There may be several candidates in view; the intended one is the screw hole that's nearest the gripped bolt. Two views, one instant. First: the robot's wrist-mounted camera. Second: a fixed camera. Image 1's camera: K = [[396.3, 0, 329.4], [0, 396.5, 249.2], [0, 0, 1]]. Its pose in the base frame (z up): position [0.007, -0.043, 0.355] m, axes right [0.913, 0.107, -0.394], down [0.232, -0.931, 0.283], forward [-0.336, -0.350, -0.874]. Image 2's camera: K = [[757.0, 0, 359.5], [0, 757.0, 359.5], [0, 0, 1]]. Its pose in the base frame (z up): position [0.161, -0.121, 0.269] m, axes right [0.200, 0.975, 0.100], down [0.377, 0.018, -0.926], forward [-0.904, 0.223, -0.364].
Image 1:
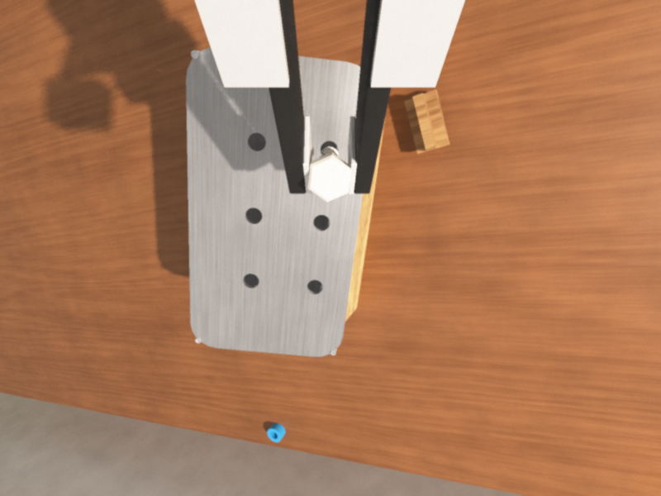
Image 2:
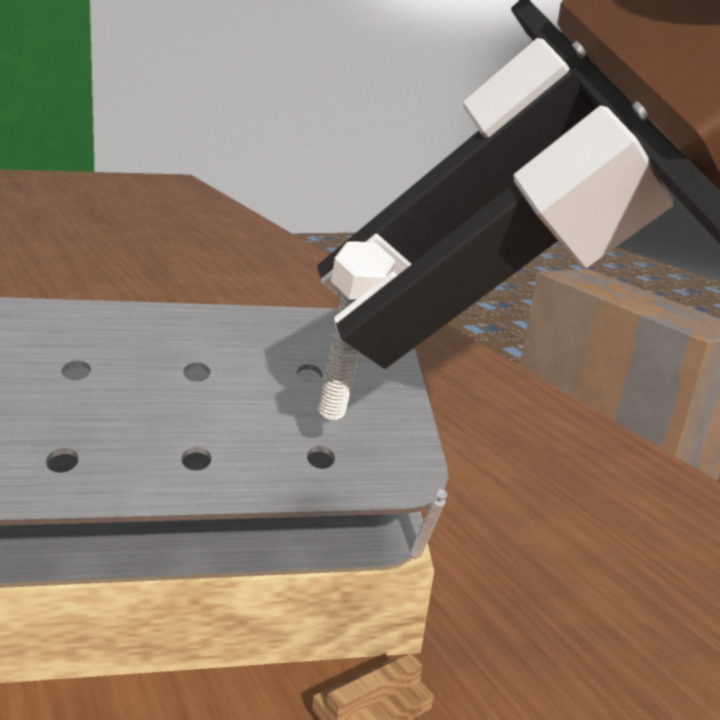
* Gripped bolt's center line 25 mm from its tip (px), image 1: (329, 162)
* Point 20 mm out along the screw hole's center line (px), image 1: (329, 154)
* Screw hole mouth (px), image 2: (321, 457)
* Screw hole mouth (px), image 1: (329, 150)
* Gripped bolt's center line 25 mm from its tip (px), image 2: (342, 360)
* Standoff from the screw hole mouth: 2.7 cm
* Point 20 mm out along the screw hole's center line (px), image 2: (328, 423)
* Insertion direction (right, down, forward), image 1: [0.00, -0.35, 0.94]
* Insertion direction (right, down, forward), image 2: [-0.17, 0.70, 0.69]
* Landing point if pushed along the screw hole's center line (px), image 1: (329, 149)
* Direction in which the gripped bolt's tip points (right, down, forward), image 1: [0.00, -0.35, 0.94]
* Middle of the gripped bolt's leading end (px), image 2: (331, 409)
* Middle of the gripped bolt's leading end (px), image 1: (329, 155)
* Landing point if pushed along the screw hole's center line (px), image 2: (321, 457)
